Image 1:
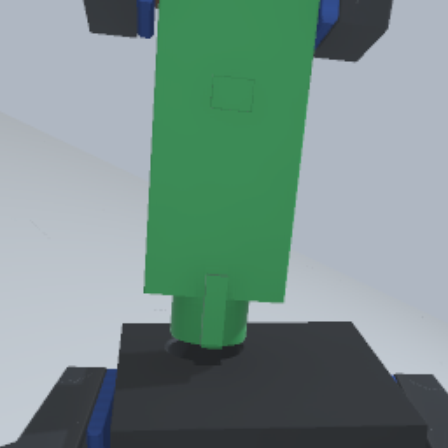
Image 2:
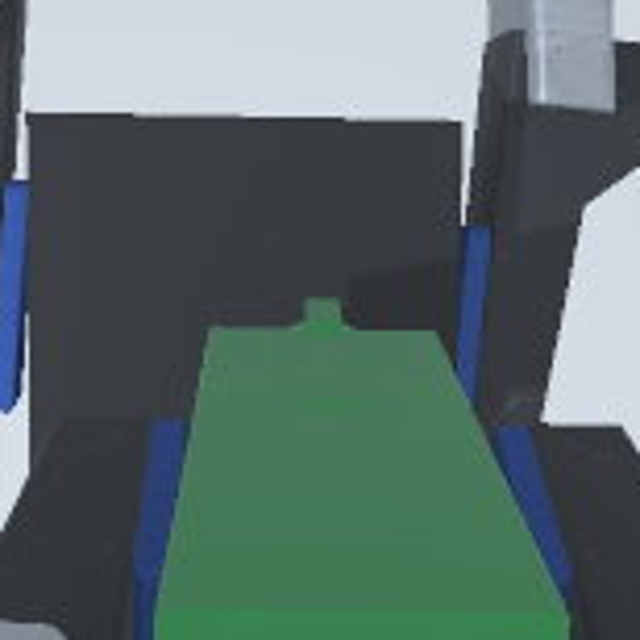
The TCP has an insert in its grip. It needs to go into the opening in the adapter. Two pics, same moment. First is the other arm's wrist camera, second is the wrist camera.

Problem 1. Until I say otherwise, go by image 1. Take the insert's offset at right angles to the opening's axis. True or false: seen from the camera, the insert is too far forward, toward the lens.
True
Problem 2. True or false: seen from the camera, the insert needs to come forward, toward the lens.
False
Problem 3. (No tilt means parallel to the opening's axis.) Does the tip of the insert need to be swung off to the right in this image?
Yes.
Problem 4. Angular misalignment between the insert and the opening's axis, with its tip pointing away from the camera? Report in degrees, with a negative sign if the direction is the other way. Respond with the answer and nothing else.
-7
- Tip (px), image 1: [207, 336]
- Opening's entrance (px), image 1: [204, 346]
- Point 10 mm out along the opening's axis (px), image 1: [205, 276]
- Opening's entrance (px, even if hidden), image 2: [316, 436]
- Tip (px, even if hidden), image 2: [319, 378]
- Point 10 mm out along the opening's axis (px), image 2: [329, 455]
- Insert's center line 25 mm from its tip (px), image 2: [329, 461]
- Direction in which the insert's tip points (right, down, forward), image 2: [-0.03, -0.28, 0.96]
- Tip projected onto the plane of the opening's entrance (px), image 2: [315, 374]
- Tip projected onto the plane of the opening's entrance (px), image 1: [207, 359]
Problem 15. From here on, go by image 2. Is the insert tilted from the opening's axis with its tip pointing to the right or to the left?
Right
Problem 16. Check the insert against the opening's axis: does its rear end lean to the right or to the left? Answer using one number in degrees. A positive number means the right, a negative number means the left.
-5
